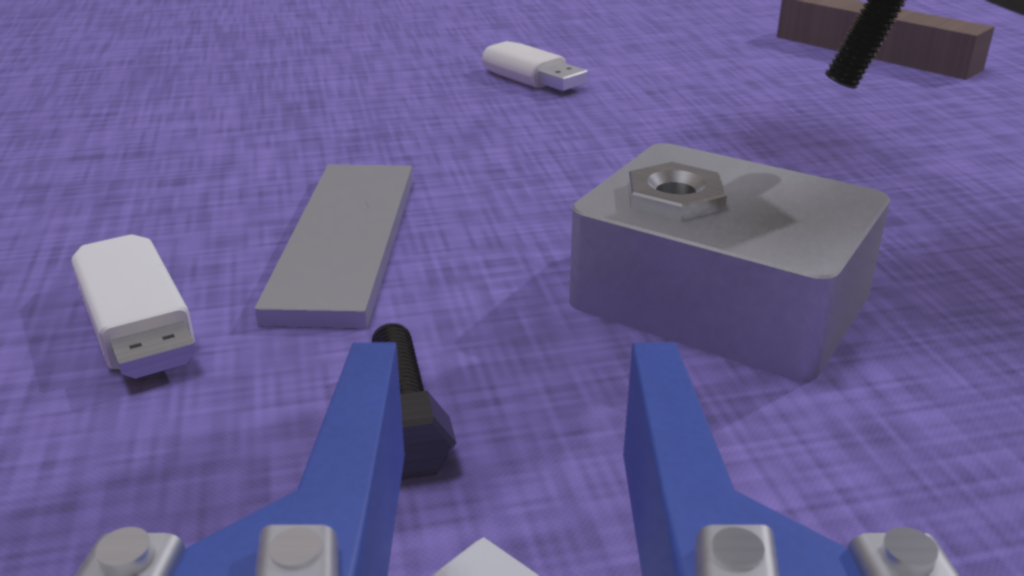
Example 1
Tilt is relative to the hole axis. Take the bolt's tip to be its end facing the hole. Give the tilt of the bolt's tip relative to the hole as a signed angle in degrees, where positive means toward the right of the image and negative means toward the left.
-20°
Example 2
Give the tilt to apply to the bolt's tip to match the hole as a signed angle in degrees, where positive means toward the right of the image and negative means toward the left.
+20°
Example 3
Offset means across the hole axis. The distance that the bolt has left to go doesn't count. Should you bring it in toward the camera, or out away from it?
In toward the camera
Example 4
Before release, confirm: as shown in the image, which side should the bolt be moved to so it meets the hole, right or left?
Left
